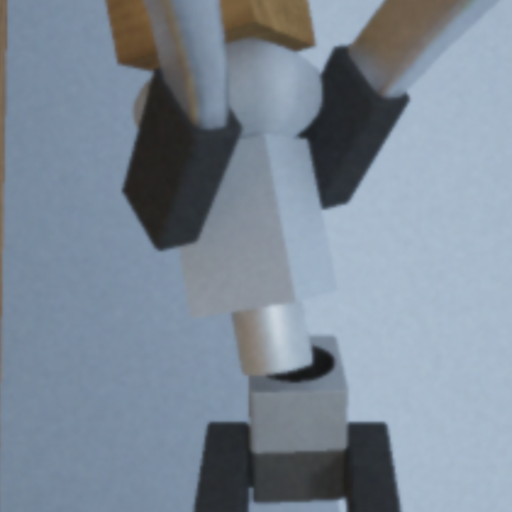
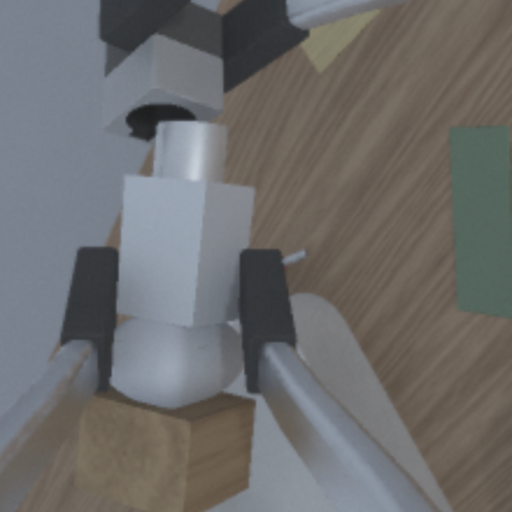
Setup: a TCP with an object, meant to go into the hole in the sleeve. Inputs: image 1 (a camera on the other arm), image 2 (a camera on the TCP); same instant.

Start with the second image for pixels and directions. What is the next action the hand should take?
Tilt the object's rear end 5° to the right and 23° toward the viewer, pivoting on its tip. Turn it 25° anticlockwise, as seen from its rear end. Move the object 7.6 mm to the left and 4.7 mm away from the viewer. Then guide it straight in.
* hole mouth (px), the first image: [295, 362]
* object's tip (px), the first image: [277, 368]
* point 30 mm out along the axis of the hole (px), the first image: [294, 215]
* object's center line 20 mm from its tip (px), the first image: [258, 261]
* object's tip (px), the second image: [196, 124]
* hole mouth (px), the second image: [161, 121]
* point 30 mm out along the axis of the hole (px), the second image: [158, 250]
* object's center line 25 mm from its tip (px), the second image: [185, 242]
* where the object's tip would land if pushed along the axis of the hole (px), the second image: [196, 110]
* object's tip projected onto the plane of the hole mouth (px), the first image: [277, 383]
